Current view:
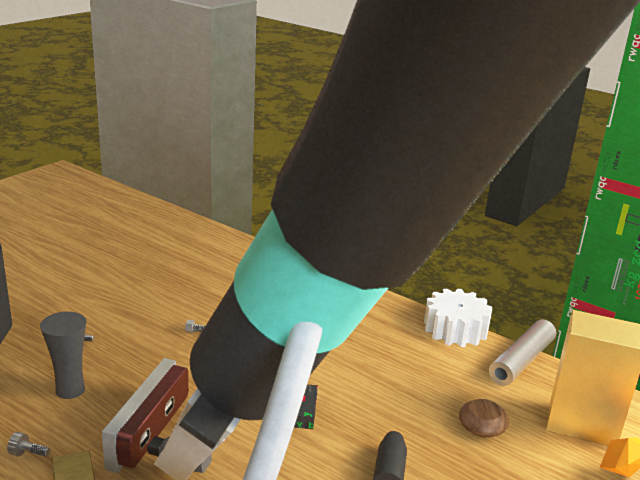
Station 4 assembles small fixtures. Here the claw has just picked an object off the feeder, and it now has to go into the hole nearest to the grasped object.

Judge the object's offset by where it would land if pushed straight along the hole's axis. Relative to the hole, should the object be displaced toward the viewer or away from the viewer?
Away from the viewer
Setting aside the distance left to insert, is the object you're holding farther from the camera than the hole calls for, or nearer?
Nearer
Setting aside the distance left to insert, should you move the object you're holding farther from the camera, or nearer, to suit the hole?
Farther
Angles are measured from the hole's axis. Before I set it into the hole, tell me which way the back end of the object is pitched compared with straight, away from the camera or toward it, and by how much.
Toward the camera by 5°
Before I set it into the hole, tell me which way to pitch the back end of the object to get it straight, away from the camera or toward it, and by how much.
Away from the camera by 5°
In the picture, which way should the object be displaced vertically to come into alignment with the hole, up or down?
Up
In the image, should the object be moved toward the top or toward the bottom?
Top
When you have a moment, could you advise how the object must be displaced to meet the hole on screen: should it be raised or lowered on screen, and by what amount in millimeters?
Raised, 2.6 mm
